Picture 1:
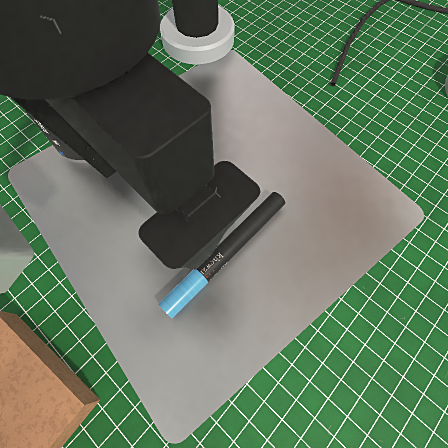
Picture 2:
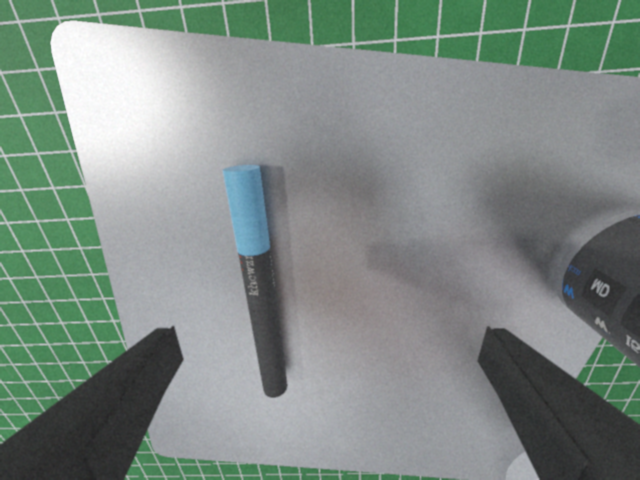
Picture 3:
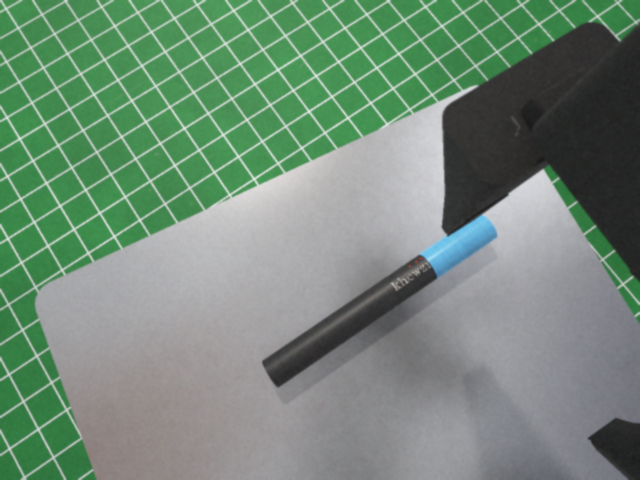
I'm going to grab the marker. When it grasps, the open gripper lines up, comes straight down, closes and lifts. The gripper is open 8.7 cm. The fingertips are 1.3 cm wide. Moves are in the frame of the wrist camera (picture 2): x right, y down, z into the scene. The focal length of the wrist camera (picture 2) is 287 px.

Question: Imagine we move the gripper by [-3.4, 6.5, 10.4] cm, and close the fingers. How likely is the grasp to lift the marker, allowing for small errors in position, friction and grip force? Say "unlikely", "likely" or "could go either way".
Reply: likely
